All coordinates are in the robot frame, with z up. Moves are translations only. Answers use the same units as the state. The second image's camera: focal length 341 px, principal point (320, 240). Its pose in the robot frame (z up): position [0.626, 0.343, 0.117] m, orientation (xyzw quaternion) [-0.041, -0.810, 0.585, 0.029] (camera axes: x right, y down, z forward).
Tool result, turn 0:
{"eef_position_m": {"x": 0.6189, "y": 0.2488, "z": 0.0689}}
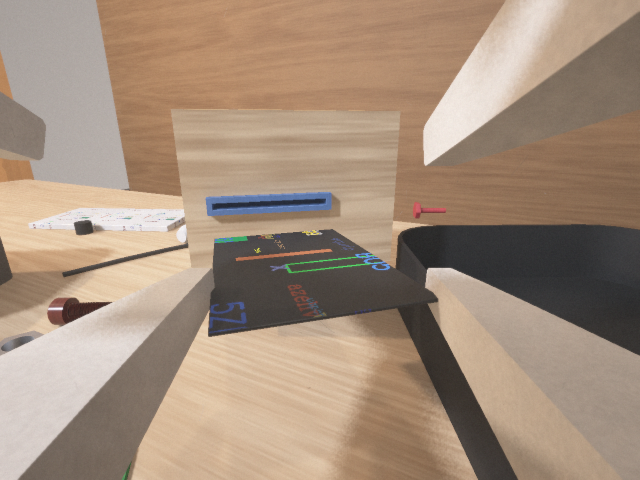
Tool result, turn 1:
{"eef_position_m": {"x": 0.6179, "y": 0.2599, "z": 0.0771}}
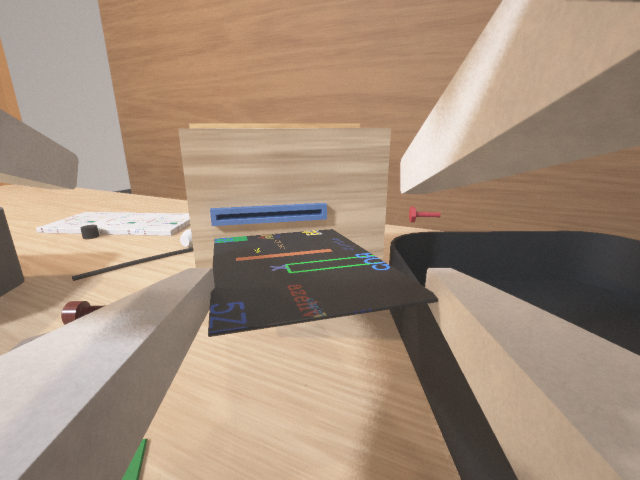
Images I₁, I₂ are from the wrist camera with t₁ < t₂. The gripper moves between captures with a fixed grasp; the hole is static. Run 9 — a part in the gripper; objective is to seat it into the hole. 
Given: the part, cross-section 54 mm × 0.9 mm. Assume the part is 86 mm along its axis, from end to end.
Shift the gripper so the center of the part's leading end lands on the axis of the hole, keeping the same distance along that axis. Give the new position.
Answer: {"x": 0.6178, "y": 0.2599, "z": 0.0790}
